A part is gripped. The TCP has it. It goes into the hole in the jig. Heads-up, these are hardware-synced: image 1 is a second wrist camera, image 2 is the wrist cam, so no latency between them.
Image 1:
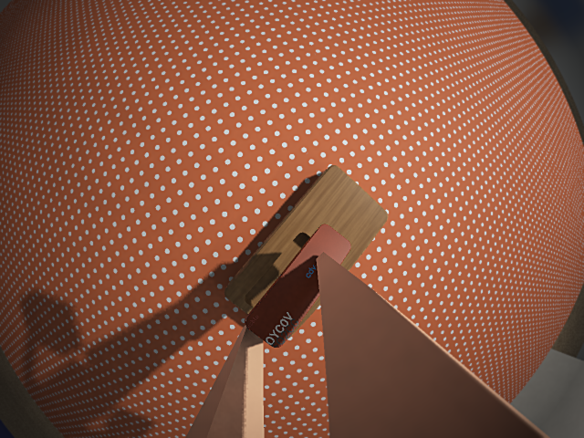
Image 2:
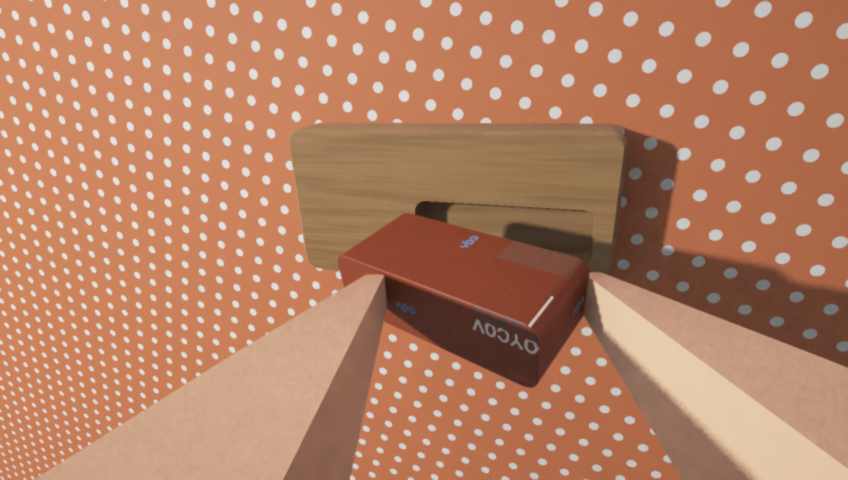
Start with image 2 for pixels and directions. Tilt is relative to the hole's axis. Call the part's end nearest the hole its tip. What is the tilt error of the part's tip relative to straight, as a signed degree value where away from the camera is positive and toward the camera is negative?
-17°

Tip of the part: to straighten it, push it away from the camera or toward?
Away

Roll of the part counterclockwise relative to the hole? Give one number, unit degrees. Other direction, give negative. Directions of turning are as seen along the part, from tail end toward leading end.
0

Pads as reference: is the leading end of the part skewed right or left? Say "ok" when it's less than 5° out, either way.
Right

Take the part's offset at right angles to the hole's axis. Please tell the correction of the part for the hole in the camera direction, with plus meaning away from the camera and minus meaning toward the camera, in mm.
+2.5 mm

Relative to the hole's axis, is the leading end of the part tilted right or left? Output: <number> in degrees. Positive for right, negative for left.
16

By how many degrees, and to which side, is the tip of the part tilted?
16° to the right

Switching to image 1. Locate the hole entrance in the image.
(282,274)

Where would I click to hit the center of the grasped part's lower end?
(290,289)

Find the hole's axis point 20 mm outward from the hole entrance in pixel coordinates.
(285,282)

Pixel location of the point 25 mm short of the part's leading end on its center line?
(301,283)

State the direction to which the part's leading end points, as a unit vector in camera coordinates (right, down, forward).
[-0.19, 0.41, 0.89]

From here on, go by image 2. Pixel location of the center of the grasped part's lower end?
(483,259)

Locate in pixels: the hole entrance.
(499,232)

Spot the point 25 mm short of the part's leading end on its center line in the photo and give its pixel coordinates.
(430,309)

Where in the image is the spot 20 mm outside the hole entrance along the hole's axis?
(488,255)

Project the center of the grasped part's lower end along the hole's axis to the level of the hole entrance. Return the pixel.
(499,224)

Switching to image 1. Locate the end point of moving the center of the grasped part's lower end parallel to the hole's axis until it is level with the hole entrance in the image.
(286,277)
